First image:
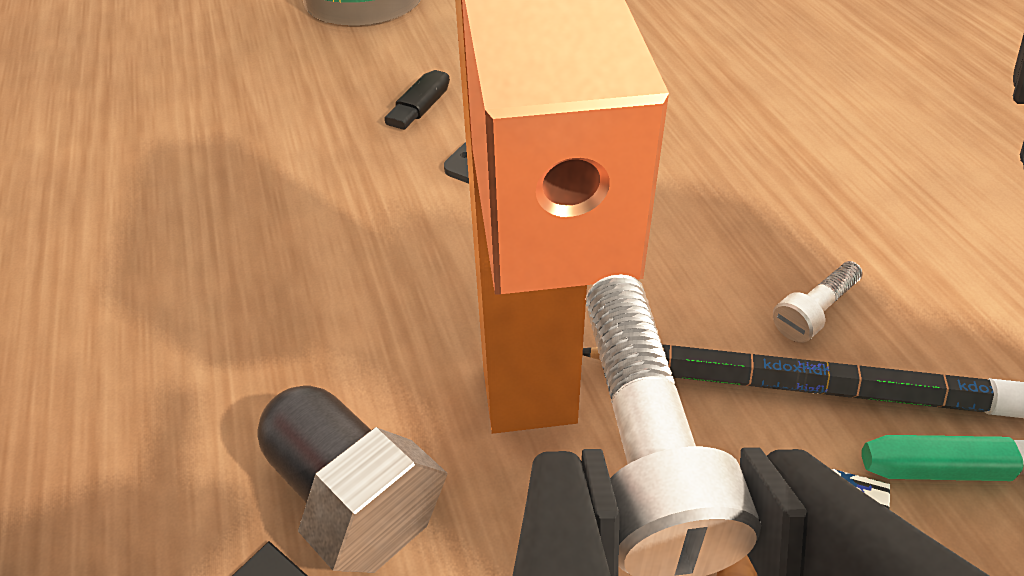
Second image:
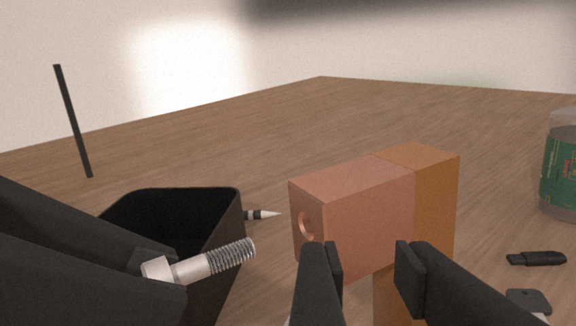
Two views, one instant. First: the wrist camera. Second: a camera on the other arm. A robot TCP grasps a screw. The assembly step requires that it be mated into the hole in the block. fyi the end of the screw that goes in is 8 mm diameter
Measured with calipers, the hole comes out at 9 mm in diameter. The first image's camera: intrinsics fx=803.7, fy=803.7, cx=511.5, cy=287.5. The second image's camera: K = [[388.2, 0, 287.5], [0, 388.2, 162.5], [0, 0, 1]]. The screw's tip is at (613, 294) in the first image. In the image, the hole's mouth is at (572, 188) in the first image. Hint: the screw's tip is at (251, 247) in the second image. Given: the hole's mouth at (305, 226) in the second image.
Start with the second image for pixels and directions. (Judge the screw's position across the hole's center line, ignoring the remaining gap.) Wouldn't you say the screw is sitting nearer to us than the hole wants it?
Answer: Yes
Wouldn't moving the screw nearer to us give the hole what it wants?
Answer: No
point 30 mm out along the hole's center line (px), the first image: (614, 336)
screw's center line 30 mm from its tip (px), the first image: (673, 496)
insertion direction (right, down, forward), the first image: [-0.13, -0.71, 0.69]
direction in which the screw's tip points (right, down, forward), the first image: [-0.13, -0.71, 0.69]
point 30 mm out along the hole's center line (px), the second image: (233, 253)
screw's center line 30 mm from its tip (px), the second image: (166, 279)
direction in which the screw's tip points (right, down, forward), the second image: [0.87, -0.25, 0.43]
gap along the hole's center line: 23.3 mm
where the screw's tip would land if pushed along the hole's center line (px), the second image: (307, 226)
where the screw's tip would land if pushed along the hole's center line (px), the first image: (581, 183)
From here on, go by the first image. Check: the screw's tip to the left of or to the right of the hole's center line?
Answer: right
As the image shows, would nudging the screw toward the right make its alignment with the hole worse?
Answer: Yes
